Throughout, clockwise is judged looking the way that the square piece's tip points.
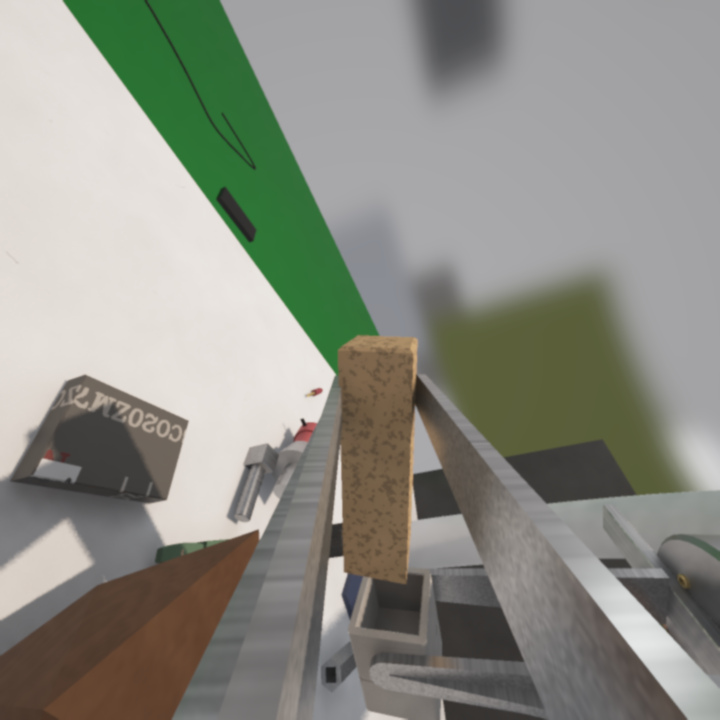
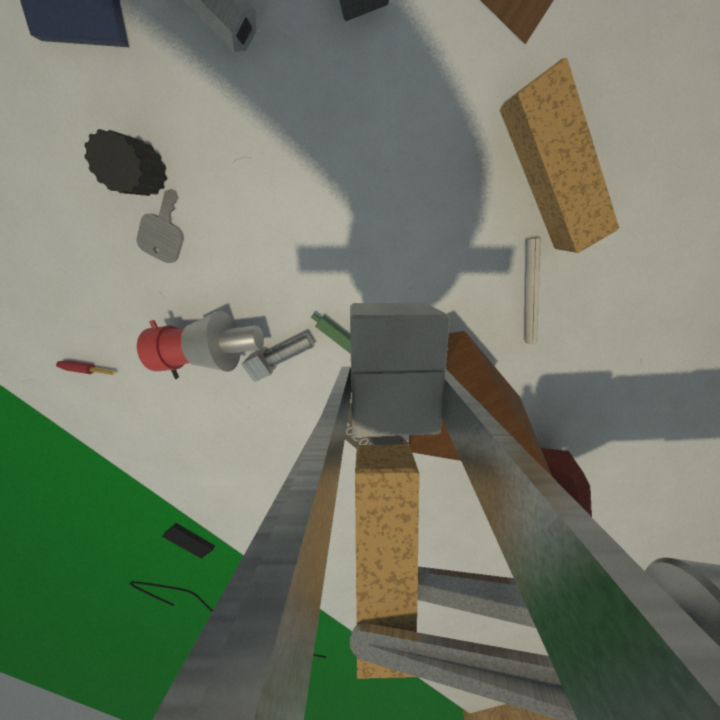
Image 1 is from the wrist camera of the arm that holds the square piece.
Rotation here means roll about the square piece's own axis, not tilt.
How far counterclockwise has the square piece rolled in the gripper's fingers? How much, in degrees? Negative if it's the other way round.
-13.8

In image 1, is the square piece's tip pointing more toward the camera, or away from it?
Away

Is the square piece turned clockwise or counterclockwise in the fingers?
Clockwise
